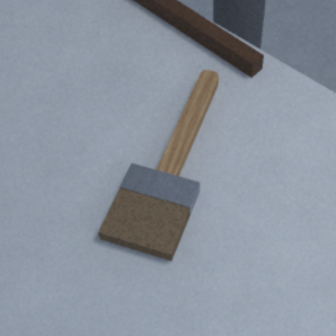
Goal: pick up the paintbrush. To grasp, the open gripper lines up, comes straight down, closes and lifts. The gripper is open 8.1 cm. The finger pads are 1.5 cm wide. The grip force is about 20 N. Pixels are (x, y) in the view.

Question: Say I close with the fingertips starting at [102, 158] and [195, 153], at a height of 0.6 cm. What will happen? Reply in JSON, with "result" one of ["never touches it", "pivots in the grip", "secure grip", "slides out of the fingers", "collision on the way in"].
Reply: {"result": "secure grip"}
